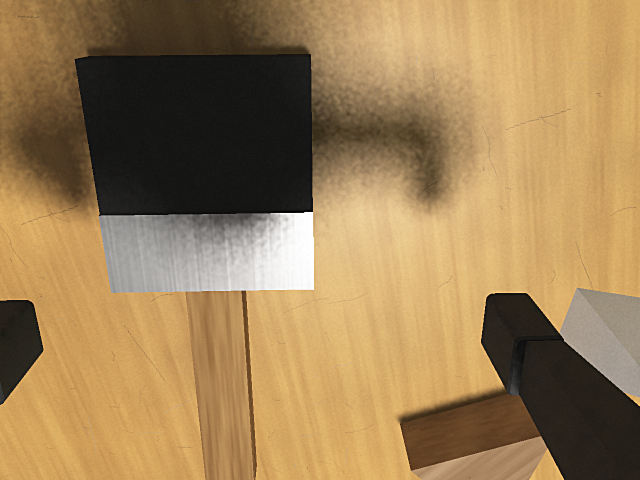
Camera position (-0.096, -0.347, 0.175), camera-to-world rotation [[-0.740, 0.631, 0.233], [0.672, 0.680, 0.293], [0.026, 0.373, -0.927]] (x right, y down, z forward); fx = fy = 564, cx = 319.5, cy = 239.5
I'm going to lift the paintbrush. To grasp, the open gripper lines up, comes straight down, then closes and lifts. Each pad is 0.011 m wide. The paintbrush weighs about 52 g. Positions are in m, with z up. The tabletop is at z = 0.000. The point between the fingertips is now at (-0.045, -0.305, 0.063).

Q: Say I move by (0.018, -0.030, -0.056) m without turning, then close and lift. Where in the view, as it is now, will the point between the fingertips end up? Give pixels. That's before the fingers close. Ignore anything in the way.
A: (164, 203)

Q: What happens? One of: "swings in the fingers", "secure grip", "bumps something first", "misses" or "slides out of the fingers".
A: secure grip

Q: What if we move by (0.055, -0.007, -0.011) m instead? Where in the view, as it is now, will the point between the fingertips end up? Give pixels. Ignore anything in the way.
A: (99, 410)

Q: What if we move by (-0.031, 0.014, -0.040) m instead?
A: (383, 219)
